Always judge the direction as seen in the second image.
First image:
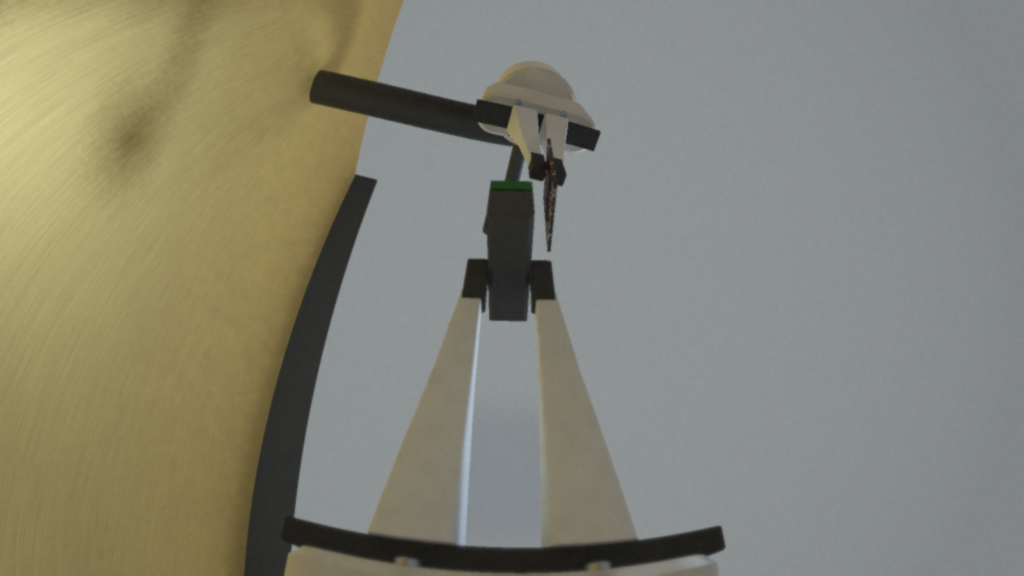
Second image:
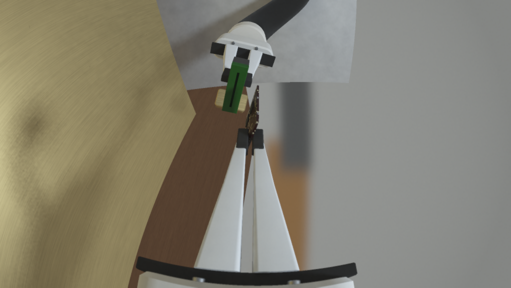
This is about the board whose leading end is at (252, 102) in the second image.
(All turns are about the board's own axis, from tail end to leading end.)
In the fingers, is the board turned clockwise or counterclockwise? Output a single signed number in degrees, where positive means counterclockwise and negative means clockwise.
-13.2
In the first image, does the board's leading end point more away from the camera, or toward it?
Toward
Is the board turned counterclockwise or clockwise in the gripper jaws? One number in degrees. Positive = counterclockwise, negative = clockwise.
-13.2
